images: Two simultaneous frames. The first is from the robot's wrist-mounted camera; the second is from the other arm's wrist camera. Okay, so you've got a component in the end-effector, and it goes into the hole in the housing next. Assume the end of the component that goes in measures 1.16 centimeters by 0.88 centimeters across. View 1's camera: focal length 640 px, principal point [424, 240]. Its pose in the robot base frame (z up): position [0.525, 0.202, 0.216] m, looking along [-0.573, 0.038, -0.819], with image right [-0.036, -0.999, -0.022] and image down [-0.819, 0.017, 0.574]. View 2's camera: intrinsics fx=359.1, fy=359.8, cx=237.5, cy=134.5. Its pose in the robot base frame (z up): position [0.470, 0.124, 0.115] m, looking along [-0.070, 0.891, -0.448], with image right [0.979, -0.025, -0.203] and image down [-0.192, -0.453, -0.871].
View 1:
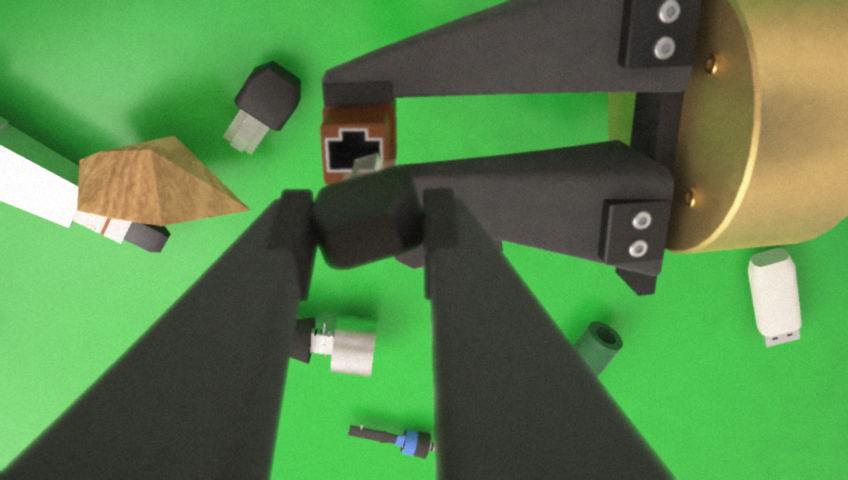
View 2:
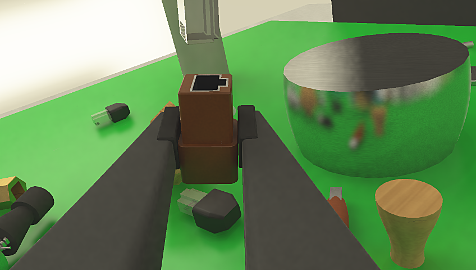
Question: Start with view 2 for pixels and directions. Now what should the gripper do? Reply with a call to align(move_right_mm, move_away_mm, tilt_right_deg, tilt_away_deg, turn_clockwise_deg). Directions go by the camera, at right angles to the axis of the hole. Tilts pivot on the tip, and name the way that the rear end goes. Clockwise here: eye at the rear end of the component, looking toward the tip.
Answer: align(2.0, 5.3, 0, 0, 17)
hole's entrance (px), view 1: [354, 155]
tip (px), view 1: [374, 180]
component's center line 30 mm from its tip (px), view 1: [365, 236]
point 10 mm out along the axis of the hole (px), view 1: [350, 168]
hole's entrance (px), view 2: [206, 82]
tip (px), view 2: [196, 38]
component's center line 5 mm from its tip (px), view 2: [195, 18]
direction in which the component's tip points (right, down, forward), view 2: [0.01, 0.87, 0.49]
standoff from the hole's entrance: 14 mm
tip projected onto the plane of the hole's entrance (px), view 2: [199, 89]
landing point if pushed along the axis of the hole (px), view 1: [378, 160]

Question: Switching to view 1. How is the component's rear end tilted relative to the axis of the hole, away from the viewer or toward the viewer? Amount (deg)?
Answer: 0°
